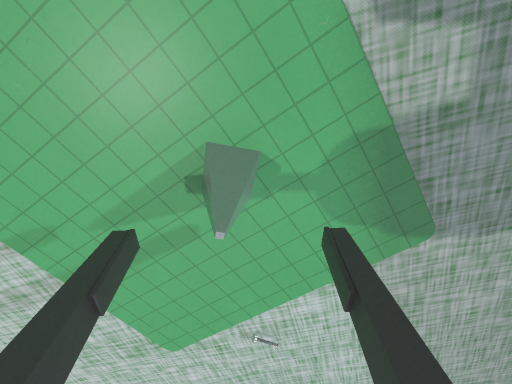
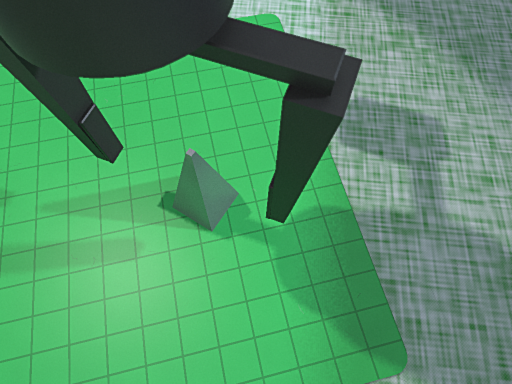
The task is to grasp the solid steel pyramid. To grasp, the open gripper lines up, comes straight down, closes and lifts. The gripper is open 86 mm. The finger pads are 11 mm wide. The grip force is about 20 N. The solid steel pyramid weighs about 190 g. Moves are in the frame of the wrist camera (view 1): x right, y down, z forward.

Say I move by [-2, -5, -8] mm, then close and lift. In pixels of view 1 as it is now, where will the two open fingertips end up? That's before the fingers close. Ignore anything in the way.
[124, 230] and [321, 227]

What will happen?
It's held firmly, and lifts cleanly.

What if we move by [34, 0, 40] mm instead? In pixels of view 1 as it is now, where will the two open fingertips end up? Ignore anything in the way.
[222, 226] and [360, 224]

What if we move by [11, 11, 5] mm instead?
[165, 258] and [342, 256]

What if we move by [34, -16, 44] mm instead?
[222, 200] and [357, 198]
